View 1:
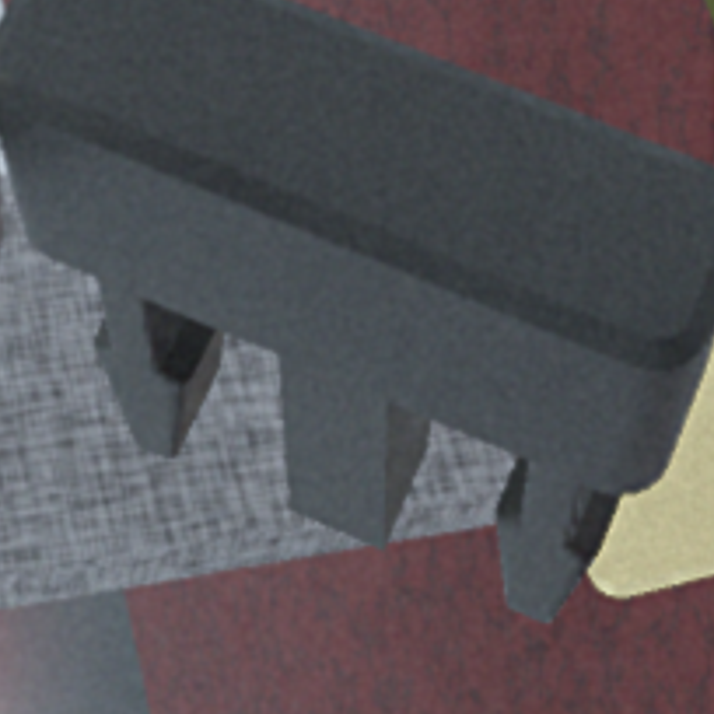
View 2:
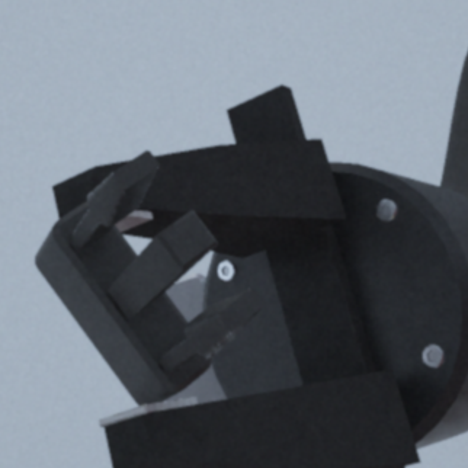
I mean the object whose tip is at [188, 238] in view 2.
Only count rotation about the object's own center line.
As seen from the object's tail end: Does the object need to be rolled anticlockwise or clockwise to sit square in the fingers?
anticlockwise
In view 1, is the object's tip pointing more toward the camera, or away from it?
away
